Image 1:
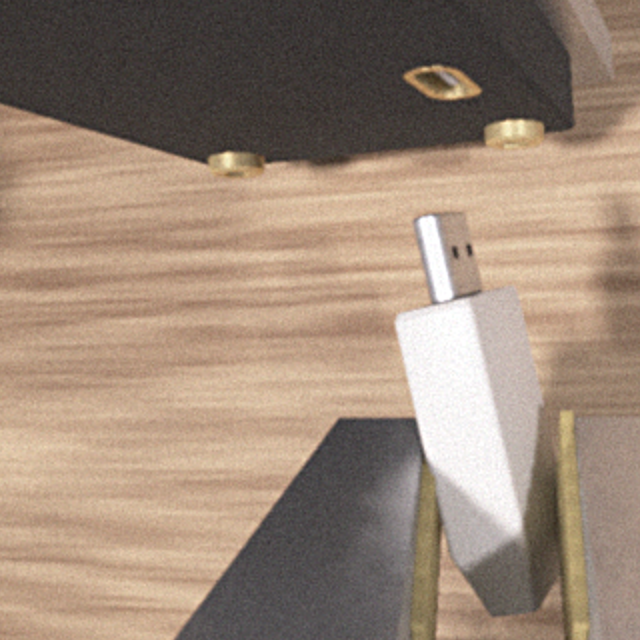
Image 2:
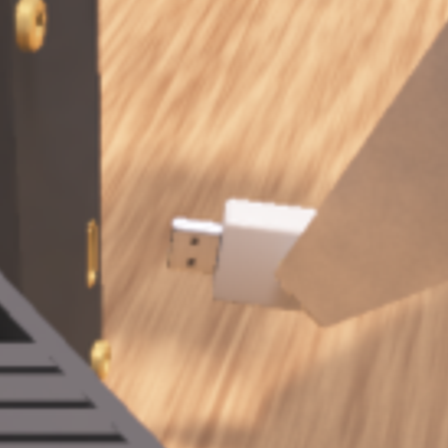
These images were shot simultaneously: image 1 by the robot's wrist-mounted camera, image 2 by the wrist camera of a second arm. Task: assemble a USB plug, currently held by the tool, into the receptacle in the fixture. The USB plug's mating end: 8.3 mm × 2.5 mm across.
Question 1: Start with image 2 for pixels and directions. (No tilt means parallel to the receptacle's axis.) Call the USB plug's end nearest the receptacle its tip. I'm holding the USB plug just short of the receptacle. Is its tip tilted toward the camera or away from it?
Toward the camera.

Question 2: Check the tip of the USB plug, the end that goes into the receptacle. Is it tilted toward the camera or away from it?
Toward the camera

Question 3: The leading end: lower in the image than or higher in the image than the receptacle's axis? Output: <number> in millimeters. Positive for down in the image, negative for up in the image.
-2.7

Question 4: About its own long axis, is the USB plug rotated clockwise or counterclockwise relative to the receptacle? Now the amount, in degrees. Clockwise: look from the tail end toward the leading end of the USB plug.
Counterclockwise, 3.0°

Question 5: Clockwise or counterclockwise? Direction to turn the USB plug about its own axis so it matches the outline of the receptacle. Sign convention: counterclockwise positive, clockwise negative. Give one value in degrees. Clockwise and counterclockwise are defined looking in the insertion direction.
-3.0

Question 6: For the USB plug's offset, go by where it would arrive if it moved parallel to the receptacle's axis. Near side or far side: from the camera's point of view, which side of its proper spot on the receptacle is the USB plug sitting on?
Near side

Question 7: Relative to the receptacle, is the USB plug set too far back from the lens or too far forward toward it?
Too far forward toward the lens, 1.7 mm.

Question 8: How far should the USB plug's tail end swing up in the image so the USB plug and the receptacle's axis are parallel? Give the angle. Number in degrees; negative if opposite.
1.3

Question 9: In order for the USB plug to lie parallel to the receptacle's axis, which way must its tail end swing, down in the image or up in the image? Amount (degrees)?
Up, 1.3°

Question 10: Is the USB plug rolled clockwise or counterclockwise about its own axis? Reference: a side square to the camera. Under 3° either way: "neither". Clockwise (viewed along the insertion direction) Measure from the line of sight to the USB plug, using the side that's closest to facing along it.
Counterclockwise

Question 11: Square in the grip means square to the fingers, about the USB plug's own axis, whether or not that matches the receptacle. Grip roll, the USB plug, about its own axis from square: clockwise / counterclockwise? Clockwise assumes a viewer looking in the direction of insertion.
Counterclockwise

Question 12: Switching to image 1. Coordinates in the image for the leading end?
(439, 215)

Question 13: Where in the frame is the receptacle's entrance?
(443, 83)

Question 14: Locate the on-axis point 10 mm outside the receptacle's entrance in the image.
(450, 199)

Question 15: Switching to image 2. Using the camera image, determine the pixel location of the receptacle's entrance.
(91, 254)

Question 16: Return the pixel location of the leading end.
(170, 244)

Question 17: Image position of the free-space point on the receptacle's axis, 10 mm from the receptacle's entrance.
(158, 261)

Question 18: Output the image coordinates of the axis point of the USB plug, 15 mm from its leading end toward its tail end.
(274, 257)

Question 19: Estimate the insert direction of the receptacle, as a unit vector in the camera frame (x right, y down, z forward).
[-0.95, -0.13, 0.29]

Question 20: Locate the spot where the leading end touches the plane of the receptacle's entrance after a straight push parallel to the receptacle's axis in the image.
(91, 235)

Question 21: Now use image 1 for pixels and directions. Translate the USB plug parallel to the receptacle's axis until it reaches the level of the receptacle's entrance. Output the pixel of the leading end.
(431, 74)
